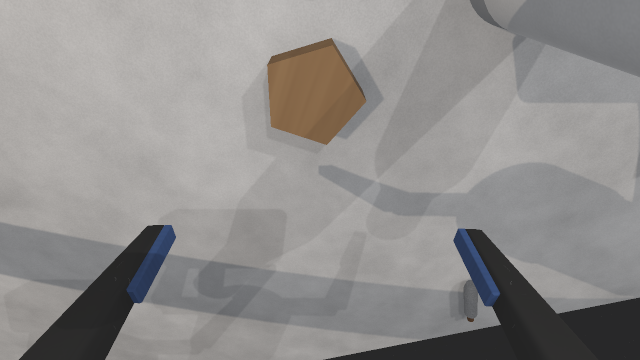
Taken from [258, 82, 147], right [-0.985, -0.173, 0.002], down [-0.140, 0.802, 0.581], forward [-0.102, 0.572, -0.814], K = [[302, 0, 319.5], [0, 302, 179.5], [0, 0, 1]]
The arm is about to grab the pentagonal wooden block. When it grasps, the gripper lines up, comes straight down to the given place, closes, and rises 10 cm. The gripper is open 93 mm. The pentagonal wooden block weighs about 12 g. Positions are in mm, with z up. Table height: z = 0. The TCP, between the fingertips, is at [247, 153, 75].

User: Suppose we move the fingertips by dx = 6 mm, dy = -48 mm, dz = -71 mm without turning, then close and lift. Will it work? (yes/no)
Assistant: no
